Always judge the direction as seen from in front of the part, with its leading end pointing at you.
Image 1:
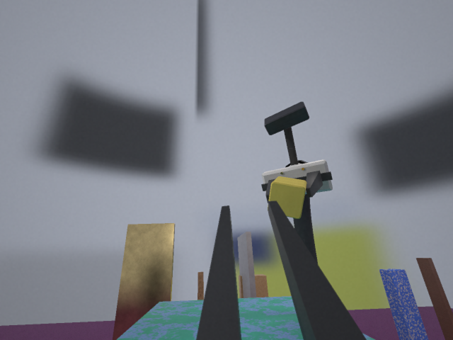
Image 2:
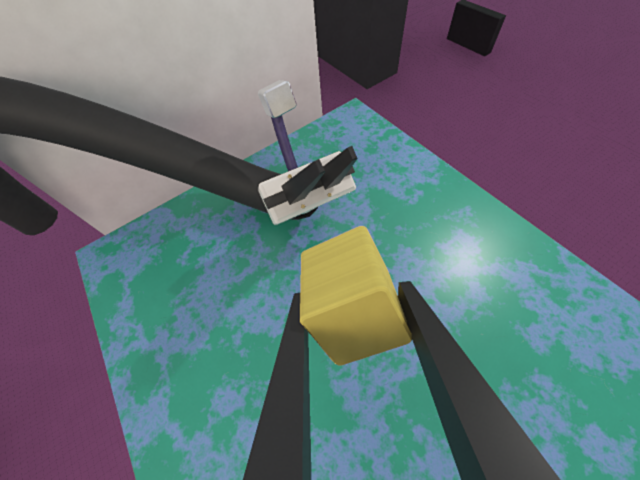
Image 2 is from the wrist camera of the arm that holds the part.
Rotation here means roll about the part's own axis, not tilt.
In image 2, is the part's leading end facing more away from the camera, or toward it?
away
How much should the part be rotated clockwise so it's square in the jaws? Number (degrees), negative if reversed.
-21.0
